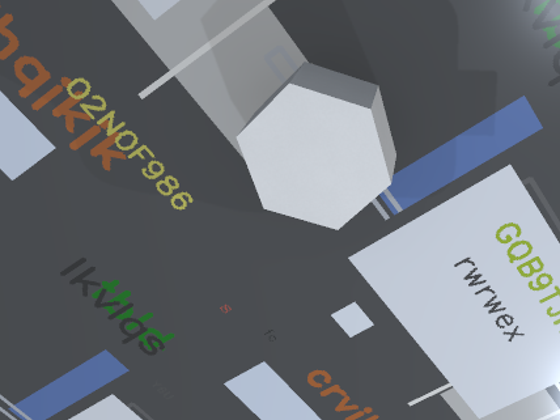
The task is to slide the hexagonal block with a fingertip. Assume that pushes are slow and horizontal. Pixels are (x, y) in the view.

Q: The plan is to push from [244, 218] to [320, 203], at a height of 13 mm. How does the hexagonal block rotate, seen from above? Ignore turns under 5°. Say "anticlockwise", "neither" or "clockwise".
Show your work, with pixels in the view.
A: In the view, it goes mostly right.
The center of mass is at [321, 146].
The push's line passes below the center of mass.
Pushing right, below the center of mass, turns it counterclockwise.
Answer: anticlockwise
